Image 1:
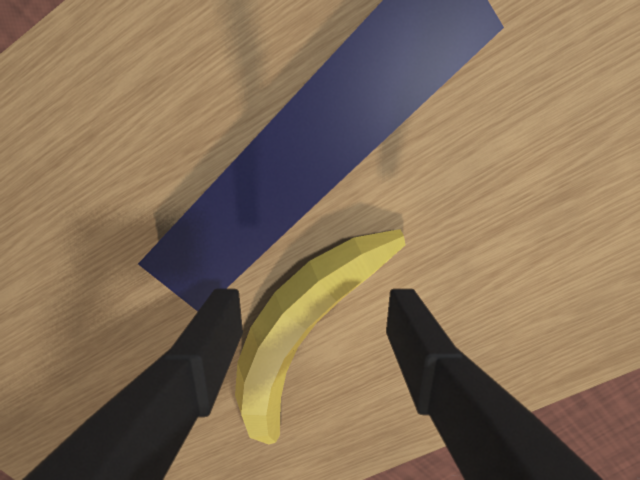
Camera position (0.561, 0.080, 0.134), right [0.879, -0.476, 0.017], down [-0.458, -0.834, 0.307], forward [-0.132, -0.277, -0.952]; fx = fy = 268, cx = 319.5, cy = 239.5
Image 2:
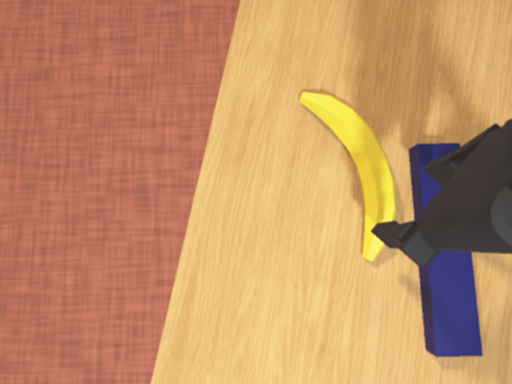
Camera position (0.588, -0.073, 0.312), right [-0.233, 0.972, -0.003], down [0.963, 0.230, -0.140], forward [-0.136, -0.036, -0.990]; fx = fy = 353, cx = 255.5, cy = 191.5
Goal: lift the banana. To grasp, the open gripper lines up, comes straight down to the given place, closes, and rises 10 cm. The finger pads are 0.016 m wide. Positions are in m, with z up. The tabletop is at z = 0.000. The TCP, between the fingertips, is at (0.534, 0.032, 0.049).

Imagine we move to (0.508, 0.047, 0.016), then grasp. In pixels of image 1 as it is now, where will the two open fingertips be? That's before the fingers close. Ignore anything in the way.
(195, 272) and (306, 272)

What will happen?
A finger hits the banana on the way in.
